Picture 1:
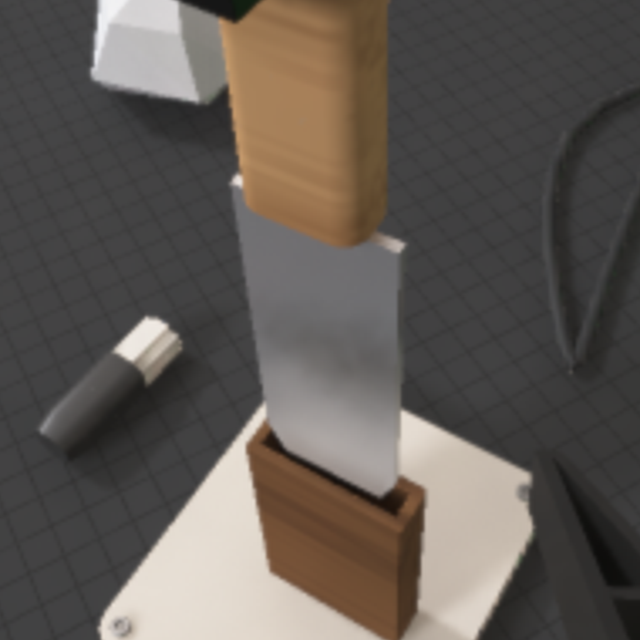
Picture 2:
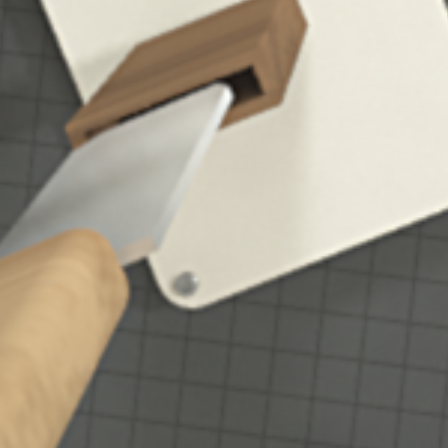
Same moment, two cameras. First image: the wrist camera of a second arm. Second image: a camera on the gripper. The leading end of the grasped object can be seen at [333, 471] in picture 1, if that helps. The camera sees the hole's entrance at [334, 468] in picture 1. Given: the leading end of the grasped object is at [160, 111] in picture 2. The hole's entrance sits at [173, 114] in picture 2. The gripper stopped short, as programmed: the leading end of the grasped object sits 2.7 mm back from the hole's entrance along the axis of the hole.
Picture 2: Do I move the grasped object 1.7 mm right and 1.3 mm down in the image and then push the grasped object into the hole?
Yes. It's already straight, so go ahead.
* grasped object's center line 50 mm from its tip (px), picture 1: [322, 311]
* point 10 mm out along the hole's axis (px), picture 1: [332, 441]
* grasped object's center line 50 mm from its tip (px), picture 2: [90, 219]
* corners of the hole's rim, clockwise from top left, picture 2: [83, 133], [252, 65], [264, 95], [95, 164]
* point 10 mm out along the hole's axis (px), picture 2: [163, 132]
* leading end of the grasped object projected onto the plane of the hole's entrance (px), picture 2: [163, 106]
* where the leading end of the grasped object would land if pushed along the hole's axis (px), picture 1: [333, 477]
